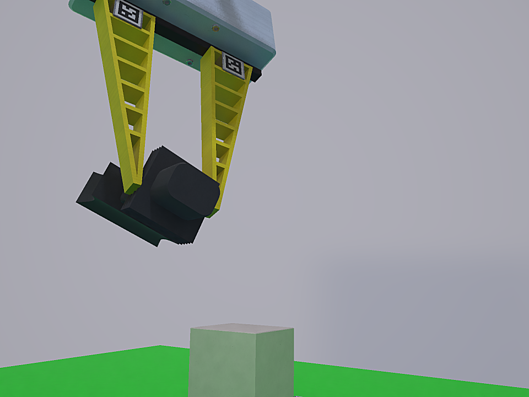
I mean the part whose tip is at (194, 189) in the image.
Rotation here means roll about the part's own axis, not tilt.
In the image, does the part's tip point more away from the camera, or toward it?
toward
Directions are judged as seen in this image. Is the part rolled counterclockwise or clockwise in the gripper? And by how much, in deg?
14 degrees clockwise
